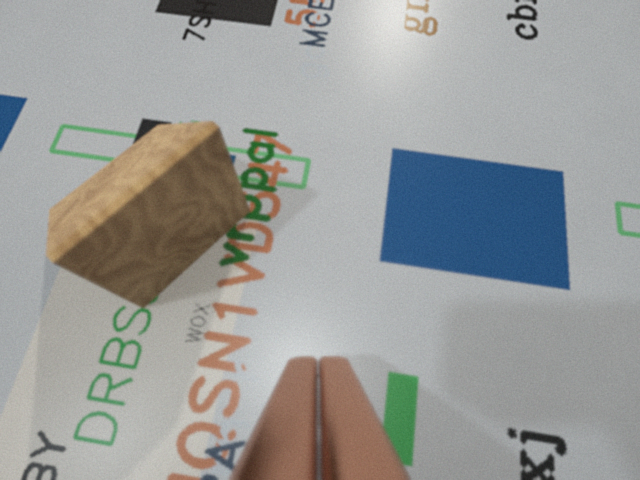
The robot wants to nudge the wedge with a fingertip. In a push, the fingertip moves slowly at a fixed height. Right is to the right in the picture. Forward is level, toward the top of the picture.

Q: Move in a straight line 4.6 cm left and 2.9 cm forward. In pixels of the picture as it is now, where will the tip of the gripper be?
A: (118, 236)

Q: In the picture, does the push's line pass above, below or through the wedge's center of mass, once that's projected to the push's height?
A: Below it

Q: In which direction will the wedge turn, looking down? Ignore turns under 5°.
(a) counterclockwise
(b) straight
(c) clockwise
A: c

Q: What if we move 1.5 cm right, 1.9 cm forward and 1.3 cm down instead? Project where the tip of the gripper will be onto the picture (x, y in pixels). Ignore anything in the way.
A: (376, 292)
